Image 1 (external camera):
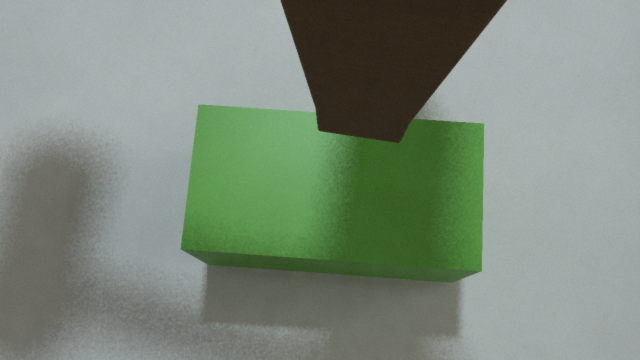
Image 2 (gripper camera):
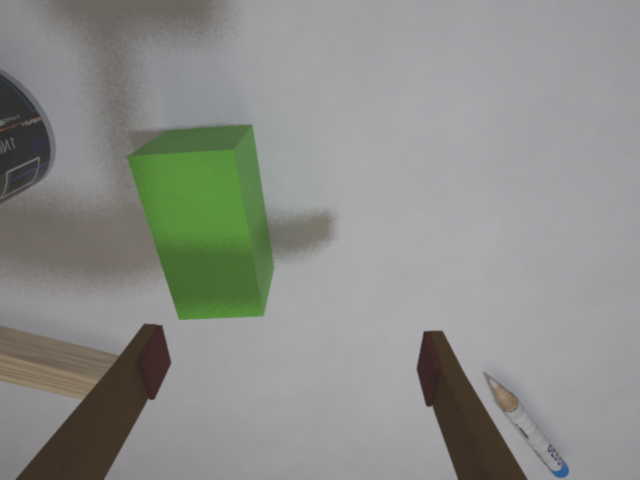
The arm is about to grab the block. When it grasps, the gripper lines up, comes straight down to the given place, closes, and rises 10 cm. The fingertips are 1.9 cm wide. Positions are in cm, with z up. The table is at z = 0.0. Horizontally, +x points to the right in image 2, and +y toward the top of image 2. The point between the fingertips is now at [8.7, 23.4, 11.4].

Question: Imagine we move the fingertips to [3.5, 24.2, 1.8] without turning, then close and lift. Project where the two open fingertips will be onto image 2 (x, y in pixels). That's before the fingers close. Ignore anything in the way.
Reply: [135, 212] and [295, 215]

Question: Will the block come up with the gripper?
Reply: Yes
